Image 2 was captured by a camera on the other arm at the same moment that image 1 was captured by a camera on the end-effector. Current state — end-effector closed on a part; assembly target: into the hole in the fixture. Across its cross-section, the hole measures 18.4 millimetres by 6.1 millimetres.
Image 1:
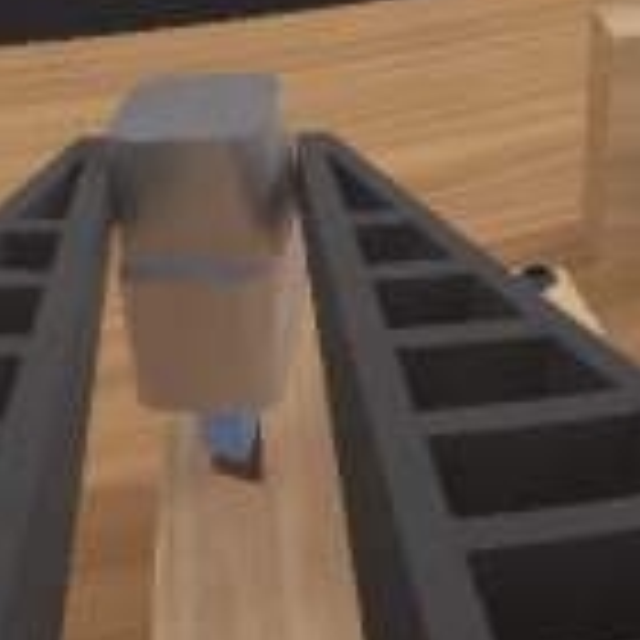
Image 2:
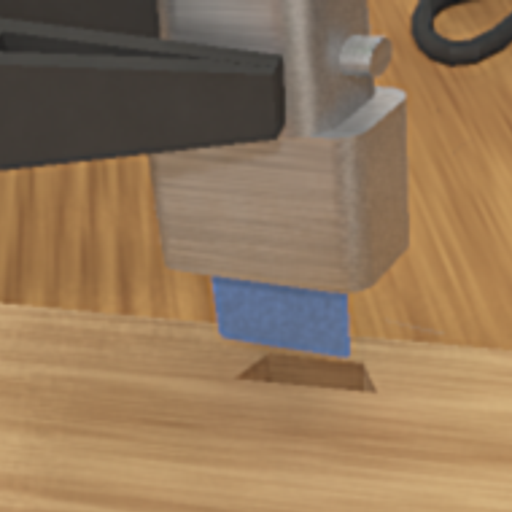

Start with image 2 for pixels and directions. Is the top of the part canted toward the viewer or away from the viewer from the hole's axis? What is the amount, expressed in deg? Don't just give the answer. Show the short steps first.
Tip at (294, 337)
30 mm back along its center line: (270, 82)
If it were straight, that would be at (278, 93)
The difference has a component of 13.0 px away from the viewer
At about 4.0 px/mm, that's 13.0 / 4.0 = 3.2 mm
Its top leans asin(3.2 / 30) = 6° that way, so its tip points toward the viewer
So: 6° away

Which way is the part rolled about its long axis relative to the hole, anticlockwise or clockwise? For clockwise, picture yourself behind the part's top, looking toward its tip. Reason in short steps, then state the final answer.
Across its tip, its midline runs from (236, 328) to (354, 347)
Matched to the hole, that would run from (231, 335) to (358, 340)
So it's rolled about 12° clockwise
So: Clockwise

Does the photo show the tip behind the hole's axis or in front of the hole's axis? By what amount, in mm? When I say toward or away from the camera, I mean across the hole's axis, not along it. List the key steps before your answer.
Image 2: tip at (294, 337), hole at (310, 371)
Image 1: tip at (236, 420), hole at (236, 443)
Let g be the gap along the axis, d the offset away from image 2's camera, and s the offset to the right in image 2
s ≈ -1.7 mm
In image 2 it looks 4.2 mm out along the axis: 0.82 g + 0.57 d = 4.2
In image 1 it looks 0.0 mm across the axis (right is positive): -0.96 d - 0.28 s = 0.0
Solving: g = 4.8 mm, d = 0.5 mm
So: 0.5 mm behind

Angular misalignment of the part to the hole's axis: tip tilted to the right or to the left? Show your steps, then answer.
Tip at (294, 337)
30 mm back along its center line: (270, 82)
If it were straight, that would be at (278, 93)
The difference has a component of 7.6 px to the left
At about 9.4 px/mm, that's 7.6 / 9.4 = 0.8 mm
Its top leans asin(0.8 / 30) = 2° that way, so its tip points to the right
So: Right
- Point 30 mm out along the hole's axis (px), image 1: (235, 229)
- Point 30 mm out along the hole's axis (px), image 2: (297, 138)
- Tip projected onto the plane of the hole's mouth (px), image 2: (296, 370)
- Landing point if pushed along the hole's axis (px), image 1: (236, 451)

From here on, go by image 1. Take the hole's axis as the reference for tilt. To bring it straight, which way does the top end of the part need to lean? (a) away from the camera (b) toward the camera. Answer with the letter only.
a

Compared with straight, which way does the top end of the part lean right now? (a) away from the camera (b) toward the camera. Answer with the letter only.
b
